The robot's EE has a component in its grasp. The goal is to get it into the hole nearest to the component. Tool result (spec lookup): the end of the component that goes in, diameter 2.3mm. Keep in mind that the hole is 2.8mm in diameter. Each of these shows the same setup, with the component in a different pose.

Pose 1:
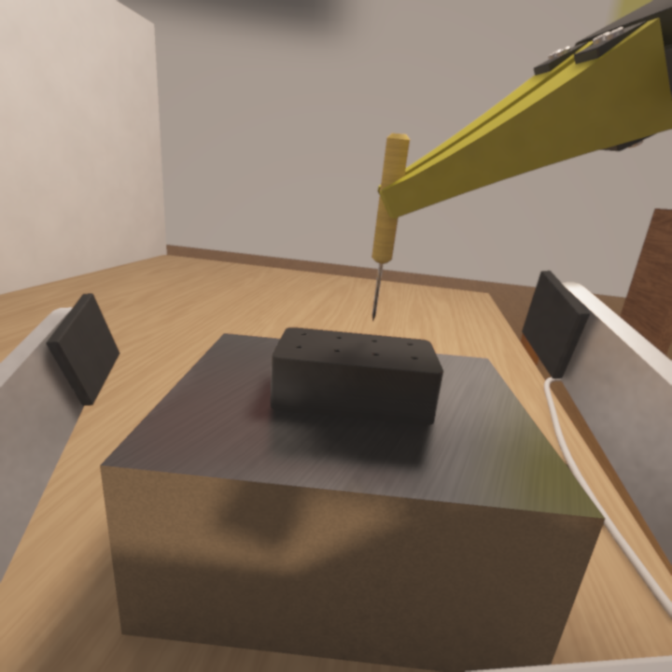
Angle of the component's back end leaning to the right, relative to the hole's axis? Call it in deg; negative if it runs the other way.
1

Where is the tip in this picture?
(373, 321)

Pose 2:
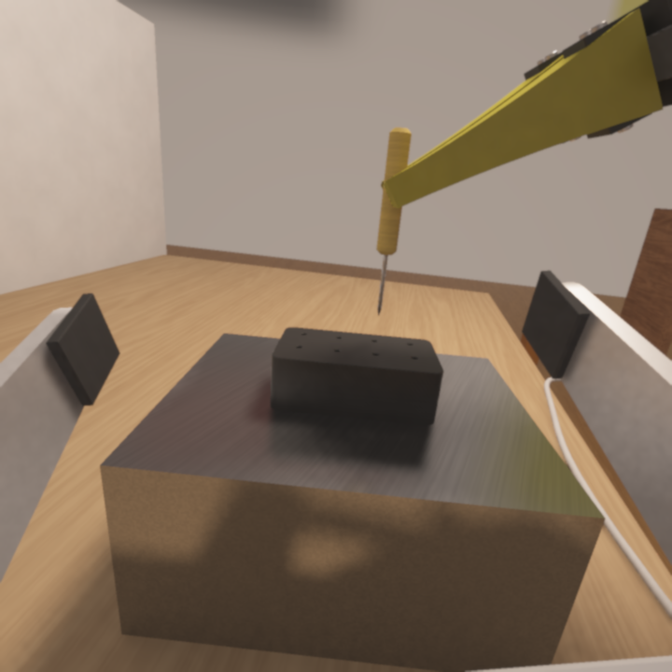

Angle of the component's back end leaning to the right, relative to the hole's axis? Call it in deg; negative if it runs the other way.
0

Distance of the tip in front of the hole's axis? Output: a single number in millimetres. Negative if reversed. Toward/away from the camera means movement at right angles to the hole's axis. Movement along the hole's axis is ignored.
-2

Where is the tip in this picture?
(378, 315)

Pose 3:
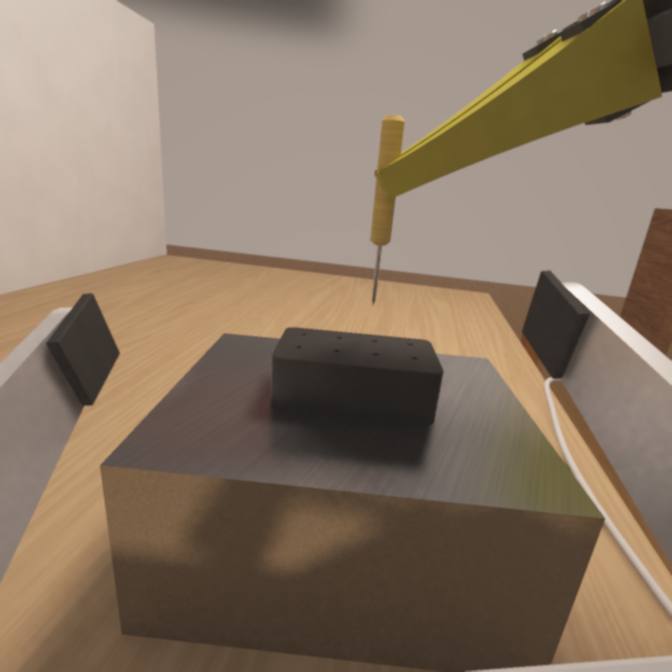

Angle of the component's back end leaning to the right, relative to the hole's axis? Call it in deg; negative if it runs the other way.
0

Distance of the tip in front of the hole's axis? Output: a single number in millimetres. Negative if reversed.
-4

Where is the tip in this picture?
(373, 305)

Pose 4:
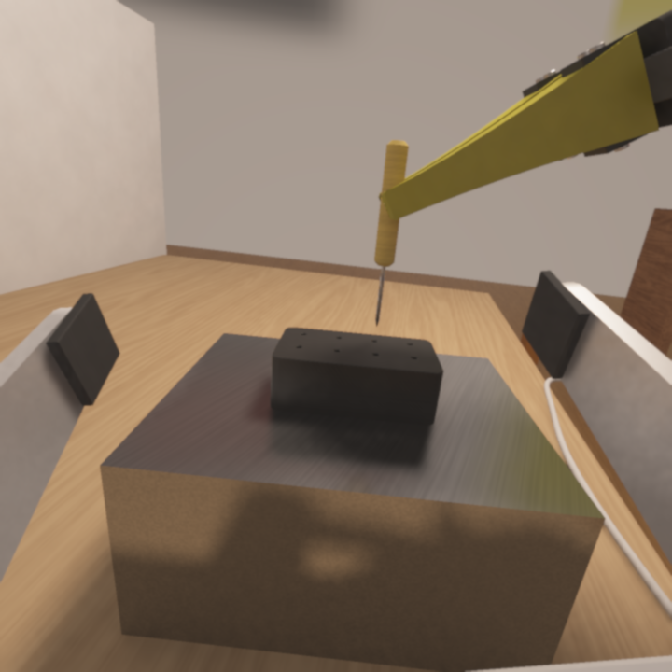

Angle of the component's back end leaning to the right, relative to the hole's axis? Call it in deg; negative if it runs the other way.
0

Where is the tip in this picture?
(376, 326)

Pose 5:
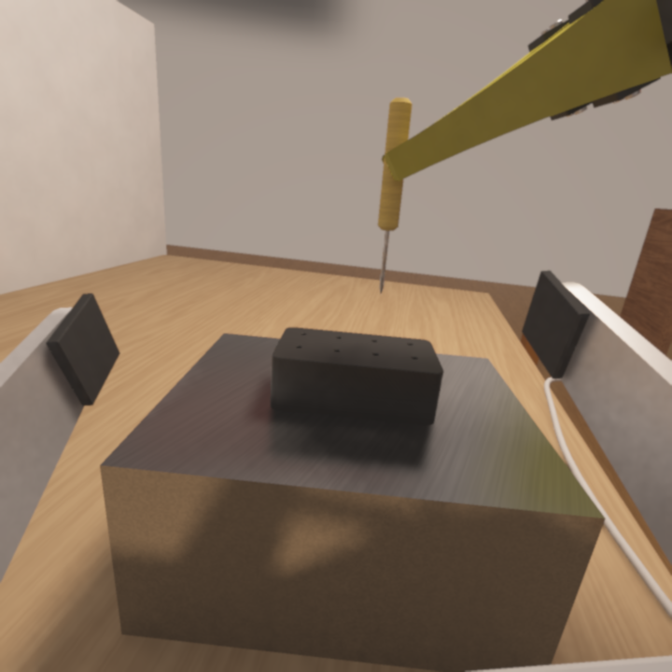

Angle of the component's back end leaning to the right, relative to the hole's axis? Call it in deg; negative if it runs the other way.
-1

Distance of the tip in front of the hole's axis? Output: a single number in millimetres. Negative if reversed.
-1

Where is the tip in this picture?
(380, 294)

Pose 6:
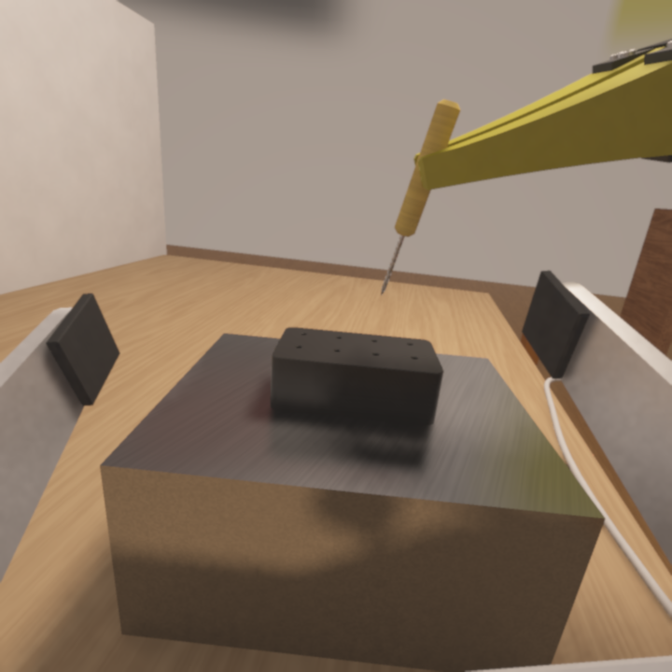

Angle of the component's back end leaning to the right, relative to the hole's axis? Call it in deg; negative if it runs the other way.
12

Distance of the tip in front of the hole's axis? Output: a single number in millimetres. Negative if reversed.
2

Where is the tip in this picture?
(381, 295)
